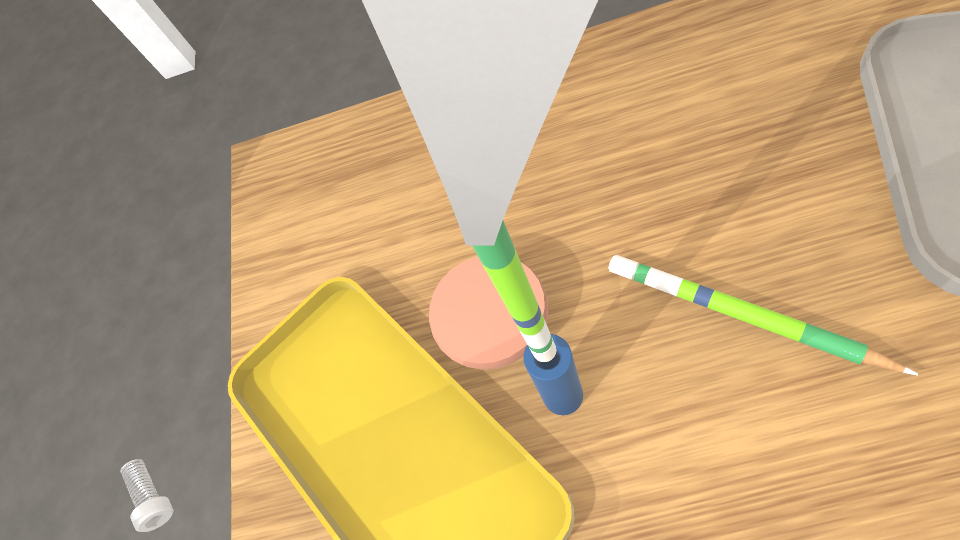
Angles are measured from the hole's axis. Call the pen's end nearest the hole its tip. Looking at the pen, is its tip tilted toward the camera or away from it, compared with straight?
away
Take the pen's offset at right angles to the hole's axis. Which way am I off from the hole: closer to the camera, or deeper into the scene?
Closer to the camera.
